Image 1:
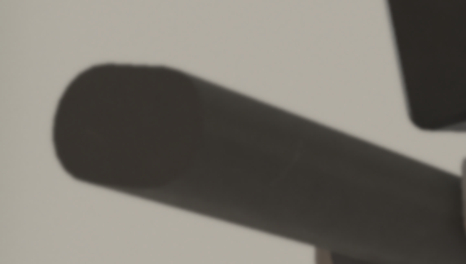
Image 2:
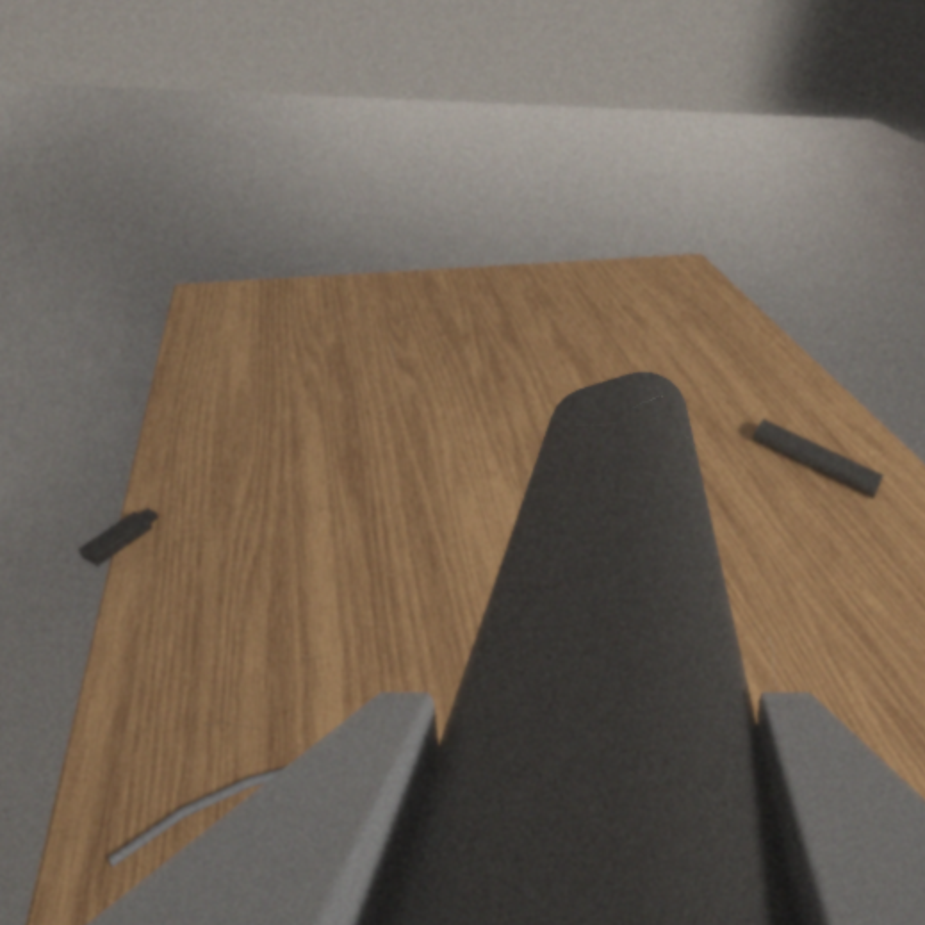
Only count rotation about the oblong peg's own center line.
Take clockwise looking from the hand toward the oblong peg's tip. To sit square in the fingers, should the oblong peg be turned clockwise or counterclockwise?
Clockwise
